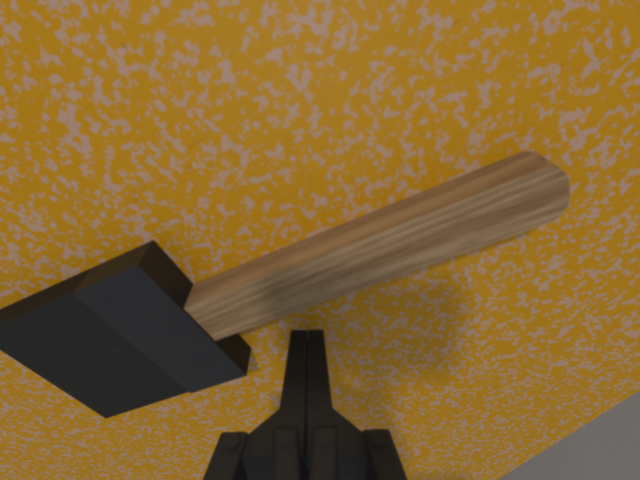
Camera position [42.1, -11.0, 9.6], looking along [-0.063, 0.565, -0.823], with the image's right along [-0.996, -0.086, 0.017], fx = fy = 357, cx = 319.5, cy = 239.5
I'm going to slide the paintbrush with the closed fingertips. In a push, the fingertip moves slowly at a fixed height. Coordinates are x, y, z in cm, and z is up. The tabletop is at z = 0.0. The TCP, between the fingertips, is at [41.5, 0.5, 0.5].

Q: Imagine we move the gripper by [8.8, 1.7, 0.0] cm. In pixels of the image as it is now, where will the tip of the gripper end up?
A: [86, 366]

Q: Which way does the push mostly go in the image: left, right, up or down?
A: left

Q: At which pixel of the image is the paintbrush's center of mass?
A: [201, 313]

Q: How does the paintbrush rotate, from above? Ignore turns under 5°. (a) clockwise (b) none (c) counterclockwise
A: a

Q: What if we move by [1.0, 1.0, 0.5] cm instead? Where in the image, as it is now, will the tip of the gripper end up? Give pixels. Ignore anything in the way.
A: [279, 374]
